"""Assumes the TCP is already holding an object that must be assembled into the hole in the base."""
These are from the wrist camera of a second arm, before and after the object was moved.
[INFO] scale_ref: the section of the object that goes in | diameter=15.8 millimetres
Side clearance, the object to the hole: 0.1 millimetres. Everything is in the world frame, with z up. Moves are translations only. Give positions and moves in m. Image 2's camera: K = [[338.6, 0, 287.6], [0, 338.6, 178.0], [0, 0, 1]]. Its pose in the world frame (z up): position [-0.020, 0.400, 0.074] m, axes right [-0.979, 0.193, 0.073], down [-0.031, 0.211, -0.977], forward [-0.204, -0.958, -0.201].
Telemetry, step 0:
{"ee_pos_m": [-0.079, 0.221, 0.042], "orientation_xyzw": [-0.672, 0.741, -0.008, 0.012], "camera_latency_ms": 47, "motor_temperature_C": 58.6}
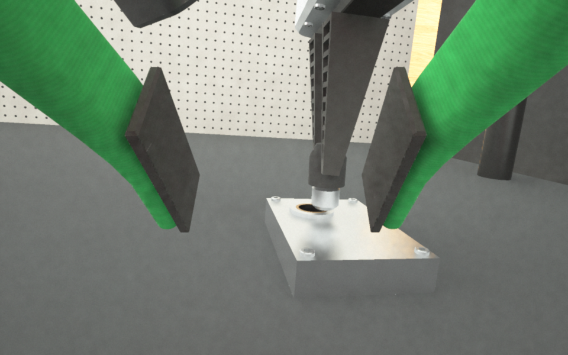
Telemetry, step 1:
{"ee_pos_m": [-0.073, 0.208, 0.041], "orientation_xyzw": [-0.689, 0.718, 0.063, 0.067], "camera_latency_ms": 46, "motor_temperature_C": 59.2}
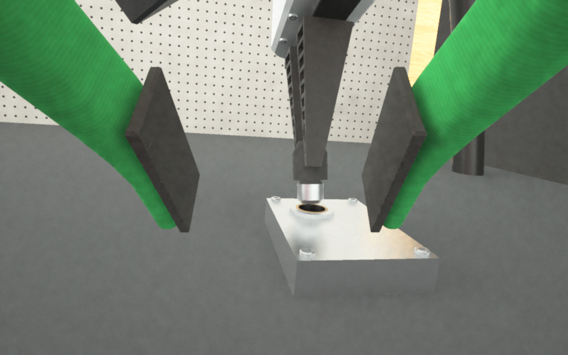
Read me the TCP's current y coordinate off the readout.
0.208
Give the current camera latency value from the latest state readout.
46 ms
